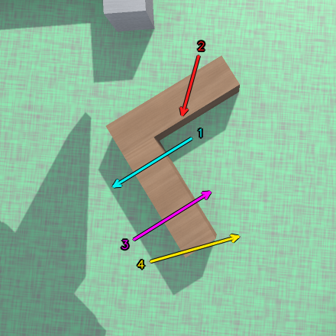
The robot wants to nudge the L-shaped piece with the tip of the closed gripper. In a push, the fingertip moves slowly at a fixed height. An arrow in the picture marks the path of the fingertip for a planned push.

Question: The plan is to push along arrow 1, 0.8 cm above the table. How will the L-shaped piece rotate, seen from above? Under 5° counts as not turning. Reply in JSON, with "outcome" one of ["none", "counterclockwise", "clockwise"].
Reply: {"outcome": "none"}
